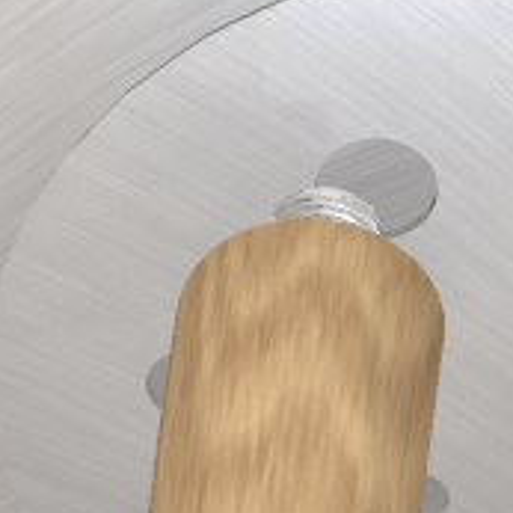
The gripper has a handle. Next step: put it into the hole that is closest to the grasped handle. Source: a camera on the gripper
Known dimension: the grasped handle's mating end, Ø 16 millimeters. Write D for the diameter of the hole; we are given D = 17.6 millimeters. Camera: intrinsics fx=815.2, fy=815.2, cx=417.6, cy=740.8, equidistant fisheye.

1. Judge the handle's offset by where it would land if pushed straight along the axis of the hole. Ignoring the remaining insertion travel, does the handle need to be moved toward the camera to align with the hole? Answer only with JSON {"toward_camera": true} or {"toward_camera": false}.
{"toward_camera": true}
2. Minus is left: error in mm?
-6.4 mm
